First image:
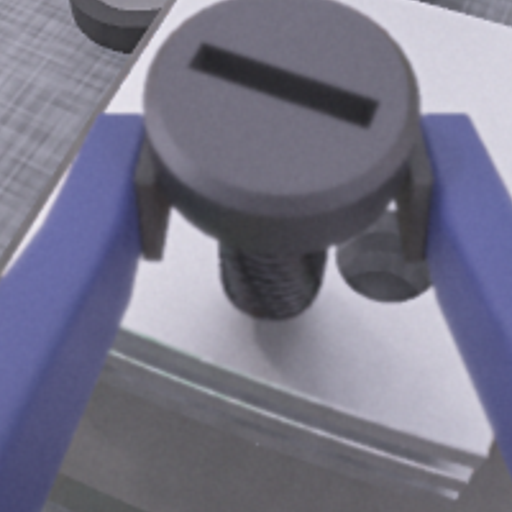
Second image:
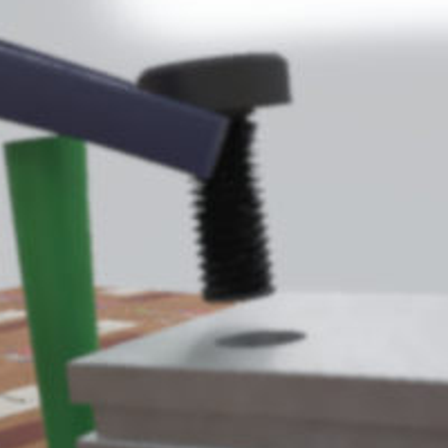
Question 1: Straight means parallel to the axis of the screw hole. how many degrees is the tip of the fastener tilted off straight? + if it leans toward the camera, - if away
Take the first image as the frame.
-2°
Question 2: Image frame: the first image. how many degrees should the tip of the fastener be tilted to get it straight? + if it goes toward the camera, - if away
+2°
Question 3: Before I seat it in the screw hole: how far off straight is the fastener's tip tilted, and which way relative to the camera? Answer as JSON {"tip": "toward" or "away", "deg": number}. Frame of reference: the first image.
{"tip": "away", "deg": 2}
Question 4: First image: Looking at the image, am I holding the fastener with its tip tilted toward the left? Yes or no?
Yes
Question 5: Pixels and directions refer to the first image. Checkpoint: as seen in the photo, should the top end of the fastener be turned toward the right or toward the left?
left
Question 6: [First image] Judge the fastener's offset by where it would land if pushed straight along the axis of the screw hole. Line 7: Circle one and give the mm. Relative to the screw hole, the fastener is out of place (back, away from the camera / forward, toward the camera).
Forward, toward the camera, 8.8 mm
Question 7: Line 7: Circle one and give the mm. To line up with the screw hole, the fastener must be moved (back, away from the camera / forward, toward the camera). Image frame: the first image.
Back, away from the camera, 8.8 mm
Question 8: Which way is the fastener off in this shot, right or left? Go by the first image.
It's off to the left.
